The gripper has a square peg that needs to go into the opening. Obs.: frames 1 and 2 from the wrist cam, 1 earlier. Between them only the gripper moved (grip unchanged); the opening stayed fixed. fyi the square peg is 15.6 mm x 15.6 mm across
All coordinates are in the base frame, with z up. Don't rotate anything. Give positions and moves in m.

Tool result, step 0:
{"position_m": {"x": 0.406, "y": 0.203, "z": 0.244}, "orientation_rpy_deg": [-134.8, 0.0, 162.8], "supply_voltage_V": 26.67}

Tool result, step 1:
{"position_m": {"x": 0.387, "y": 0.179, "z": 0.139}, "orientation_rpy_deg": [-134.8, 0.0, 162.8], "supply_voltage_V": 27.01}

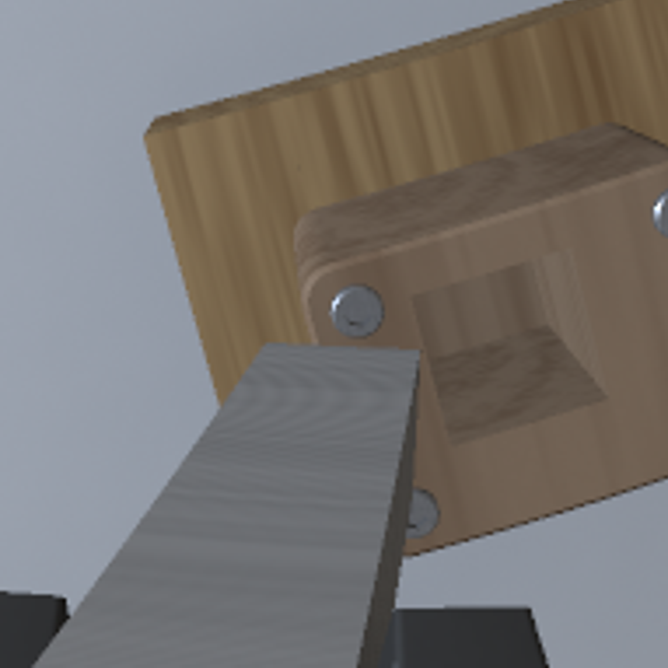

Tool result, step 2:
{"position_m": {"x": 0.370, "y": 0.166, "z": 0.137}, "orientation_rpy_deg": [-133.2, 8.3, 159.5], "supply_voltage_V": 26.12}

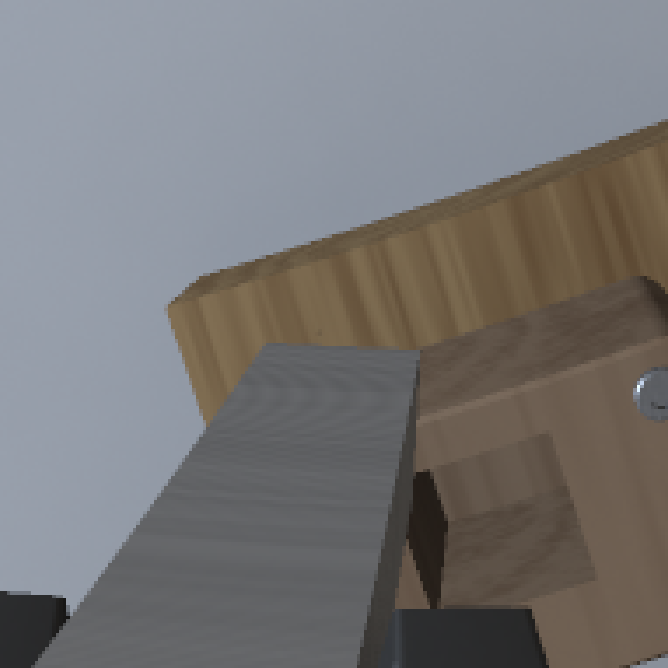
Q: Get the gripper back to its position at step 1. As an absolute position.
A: {"x": 0.387, "y": 0.179, "z": 0.139}
